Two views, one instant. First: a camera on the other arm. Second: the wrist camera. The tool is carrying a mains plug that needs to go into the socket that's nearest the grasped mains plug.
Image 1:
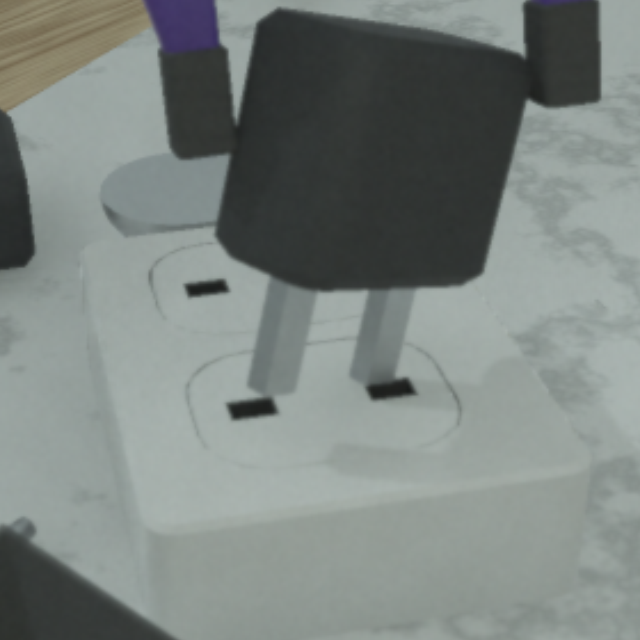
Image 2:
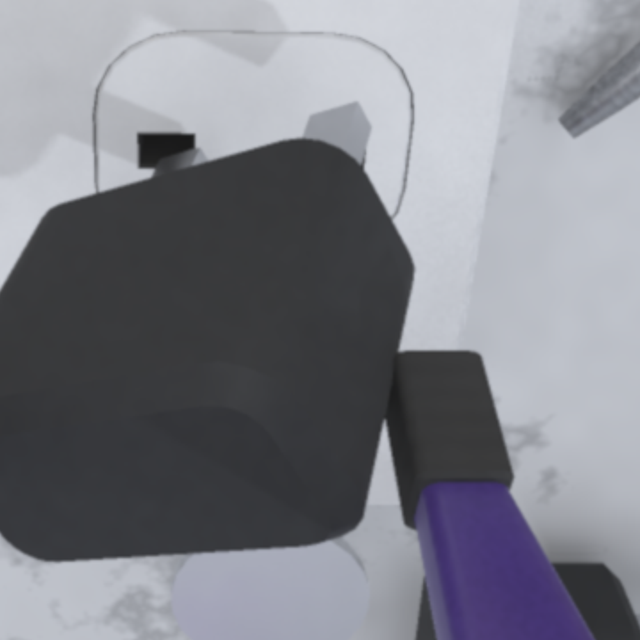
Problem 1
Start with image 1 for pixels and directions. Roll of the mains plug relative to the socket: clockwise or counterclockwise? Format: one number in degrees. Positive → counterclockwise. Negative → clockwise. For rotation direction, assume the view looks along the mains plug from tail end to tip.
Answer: 29
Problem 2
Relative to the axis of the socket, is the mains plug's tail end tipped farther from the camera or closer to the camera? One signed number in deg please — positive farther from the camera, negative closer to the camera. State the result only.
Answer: 16
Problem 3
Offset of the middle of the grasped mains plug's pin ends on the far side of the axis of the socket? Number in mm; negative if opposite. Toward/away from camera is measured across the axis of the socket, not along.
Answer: -4
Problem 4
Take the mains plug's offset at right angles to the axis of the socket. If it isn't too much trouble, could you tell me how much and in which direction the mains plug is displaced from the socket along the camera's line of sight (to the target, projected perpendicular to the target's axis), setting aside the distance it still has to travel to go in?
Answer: 4 mm toward the camera
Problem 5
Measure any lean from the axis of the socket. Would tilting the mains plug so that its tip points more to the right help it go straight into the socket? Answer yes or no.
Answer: yes
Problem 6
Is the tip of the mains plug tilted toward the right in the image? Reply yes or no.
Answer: no
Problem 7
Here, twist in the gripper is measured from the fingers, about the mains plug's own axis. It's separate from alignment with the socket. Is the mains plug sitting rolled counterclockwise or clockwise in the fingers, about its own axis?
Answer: counterclockwise
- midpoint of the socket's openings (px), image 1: x=321, y=398
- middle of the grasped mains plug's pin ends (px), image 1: x=322, y=386
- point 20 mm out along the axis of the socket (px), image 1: x=321, y=286
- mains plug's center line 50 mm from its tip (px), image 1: x=396, y=58
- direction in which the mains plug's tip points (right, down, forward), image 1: [-0.20, 0.94, 0.27]
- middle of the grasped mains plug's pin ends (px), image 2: x=261, y=141
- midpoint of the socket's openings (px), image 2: x=251, y=152
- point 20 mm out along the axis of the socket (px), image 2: x=258, y=229
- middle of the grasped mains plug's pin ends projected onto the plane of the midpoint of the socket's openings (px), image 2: x=260, y=125
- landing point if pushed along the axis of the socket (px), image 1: x=322, y=413
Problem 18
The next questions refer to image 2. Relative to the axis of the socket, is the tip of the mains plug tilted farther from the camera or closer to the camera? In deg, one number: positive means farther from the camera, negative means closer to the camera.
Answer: -10
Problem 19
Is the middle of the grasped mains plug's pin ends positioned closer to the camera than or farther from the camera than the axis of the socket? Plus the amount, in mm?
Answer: closer, 4 mm
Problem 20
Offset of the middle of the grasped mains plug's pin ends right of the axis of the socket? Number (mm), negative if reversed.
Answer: 1
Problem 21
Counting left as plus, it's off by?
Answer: -1 mm
